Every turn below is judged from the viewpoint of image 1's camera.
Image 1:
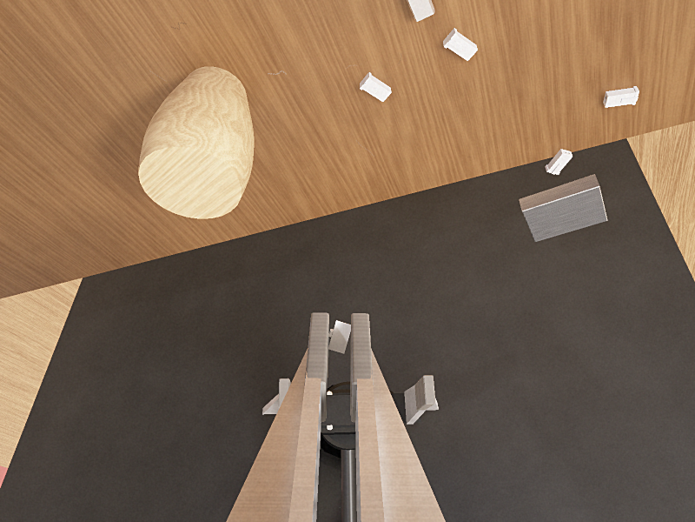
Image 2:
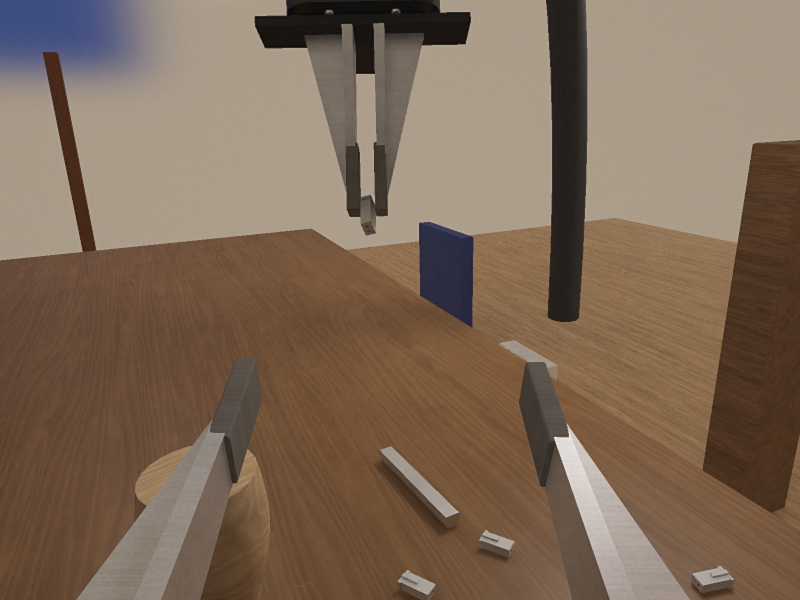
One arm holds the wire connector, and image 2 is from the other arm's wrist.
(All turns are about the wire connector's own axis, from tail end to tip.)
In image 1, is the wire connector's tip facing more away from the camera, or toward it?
Away
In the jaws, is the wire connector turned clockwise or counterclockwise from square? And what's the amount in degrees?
Clockwise, 15°
